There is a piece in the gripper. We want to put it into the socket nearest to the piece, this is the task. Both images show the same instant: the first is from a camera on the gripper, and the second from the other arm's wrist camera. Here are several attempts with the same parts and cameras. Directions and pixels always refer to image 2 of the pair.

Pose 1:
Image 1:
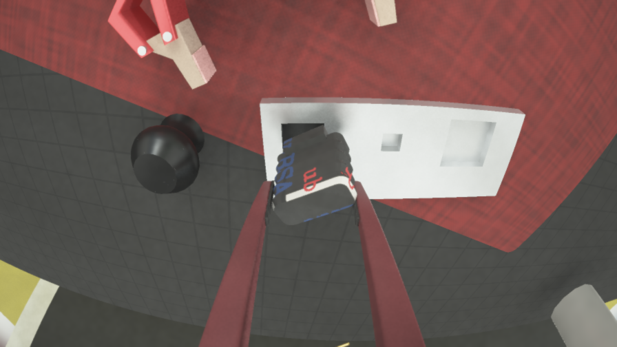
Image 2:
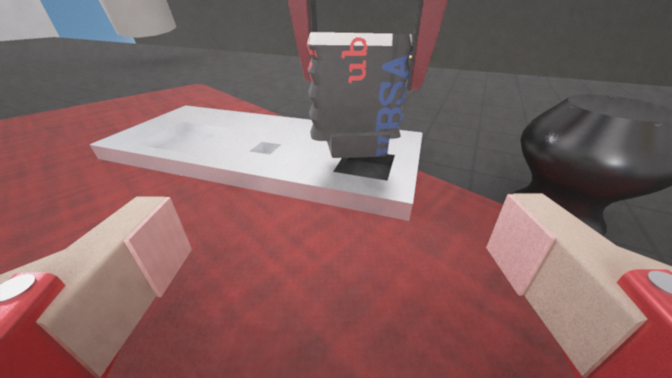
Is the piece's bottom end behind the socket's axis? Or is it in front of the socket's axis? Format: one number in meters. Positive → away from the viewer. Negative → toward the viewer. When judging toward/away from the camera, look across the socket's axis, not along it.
+0.001
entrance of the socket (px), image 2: (365, 162)
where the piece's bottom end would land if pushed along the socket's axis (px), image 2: (353, 161)
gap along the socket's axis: 0.007 m

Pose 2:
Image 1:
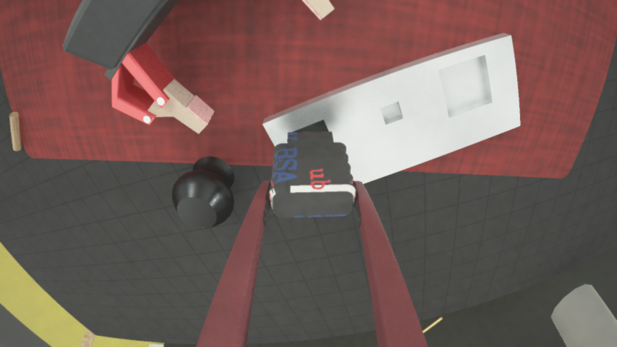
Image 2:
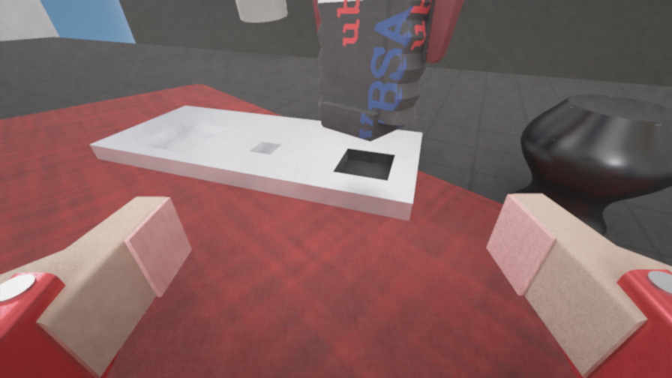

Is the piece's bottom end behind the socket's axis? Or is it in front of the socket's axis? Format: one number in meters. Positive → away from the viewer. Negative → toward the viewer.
-0.007
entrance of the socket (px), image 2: (365, 162)
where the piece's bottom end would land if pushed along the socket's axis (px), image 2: (360, 169)
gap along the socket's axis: 0.020 m

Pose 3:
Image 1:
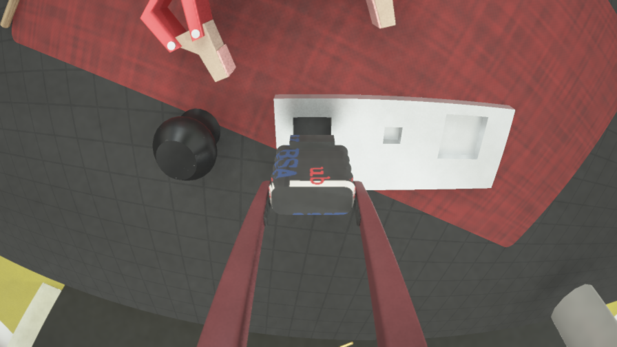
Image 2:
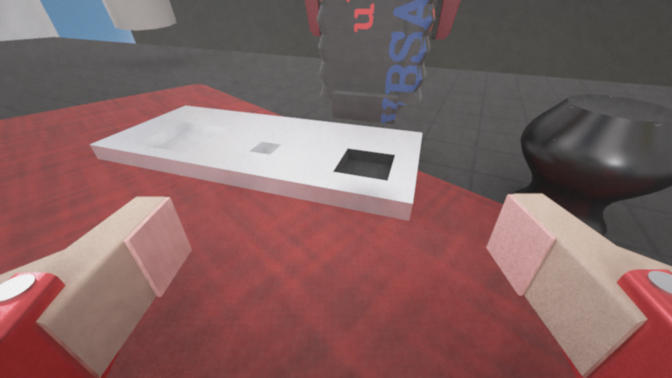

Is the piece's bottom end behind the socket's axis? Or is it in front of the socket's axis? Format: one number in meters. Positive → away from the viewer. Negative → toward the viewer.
0.000
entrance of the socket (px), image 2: (365, 162)
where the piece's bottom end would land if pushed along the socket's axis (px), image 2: (365, 162)
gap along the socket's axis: 0.024 m

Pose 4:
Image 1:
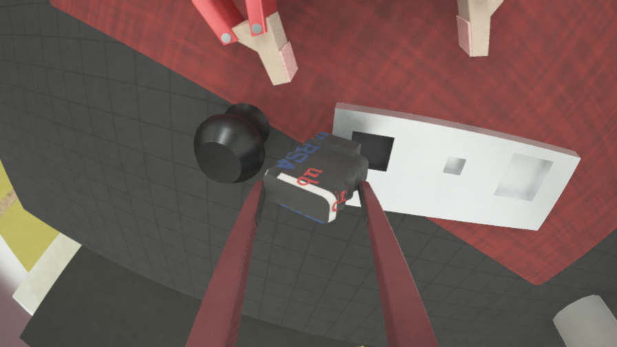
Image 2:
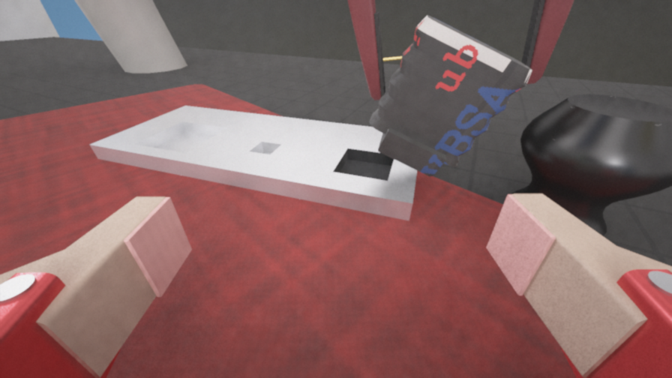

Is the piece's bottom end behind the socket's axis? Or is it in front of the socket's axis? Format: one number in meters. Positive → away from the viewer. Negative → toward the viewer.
-0.003
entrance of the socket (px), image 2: (365, 162)
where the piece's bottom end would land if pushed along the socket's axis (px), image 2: (402, 169)
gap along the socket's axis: 0.009 m

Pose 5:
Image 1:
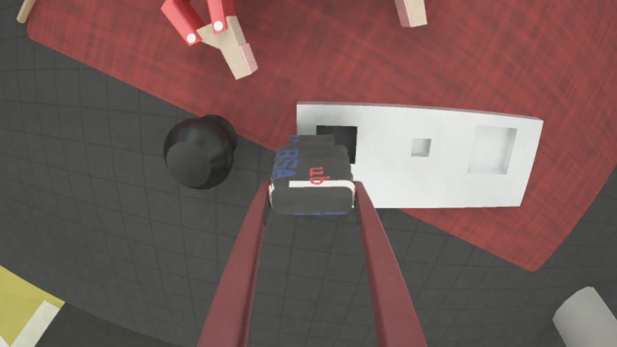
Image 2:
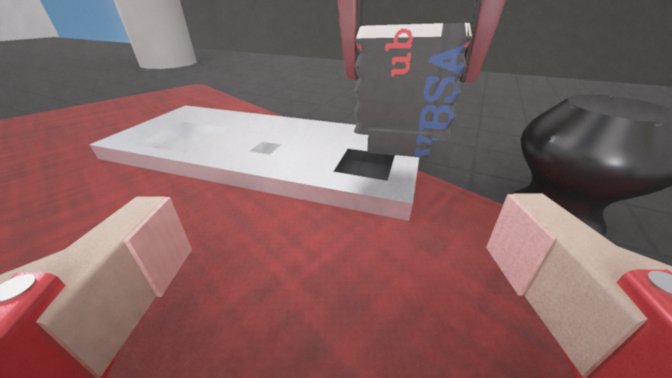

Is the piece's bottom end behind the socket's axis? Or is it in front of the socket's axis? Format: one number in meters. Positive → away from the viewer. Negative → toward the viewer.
0.000
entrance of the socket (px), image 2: (365, 162)
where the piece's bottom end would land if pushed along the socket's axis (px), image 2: (396, 165)
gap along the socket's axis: 0.010 m
